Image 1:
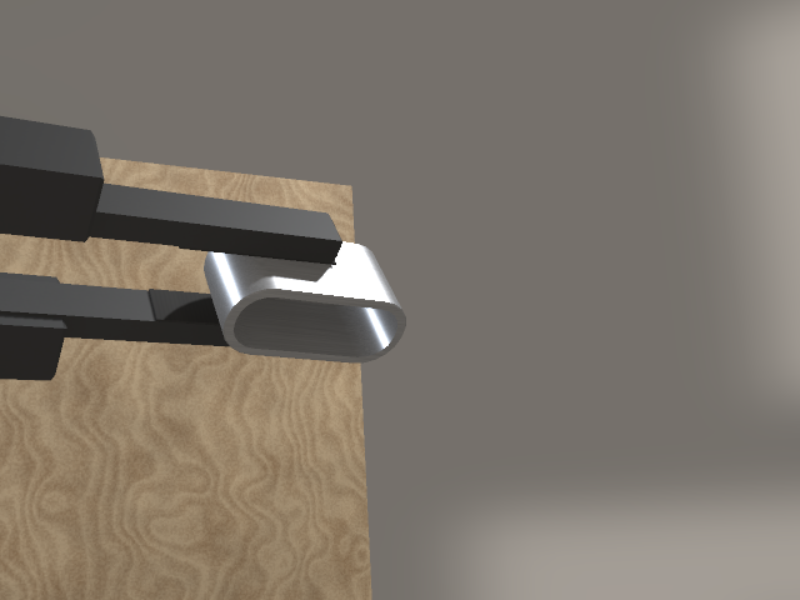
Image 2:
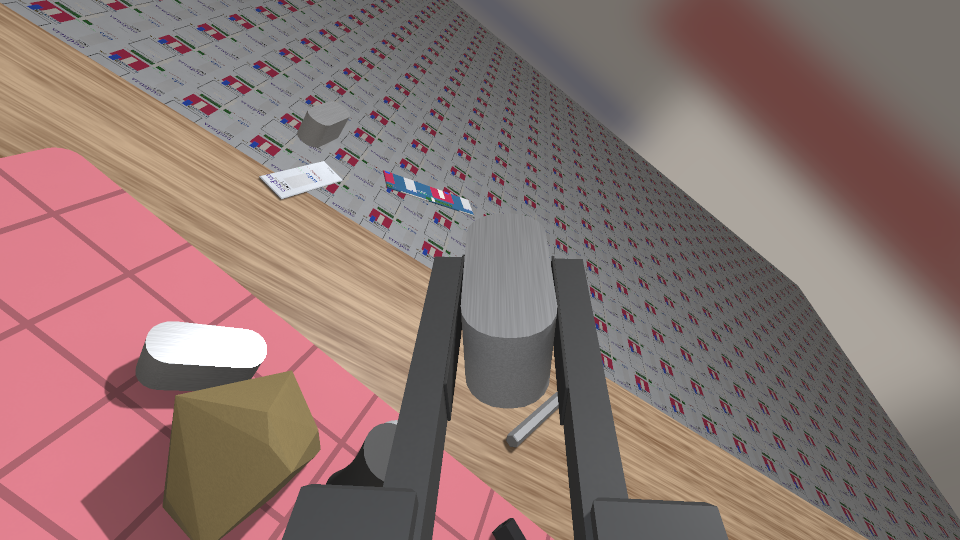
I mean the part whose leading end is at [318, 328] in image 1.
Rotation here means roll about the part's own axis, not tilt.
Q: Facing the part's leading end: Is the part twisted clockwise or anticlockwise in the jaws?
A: clockwise
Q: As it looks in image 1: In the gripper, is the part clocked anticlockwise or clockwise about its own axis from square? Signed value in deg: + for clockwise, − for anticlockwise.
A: 2.0
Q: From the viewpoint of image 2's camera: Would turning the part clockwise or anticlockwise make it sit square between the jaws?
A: clockwise
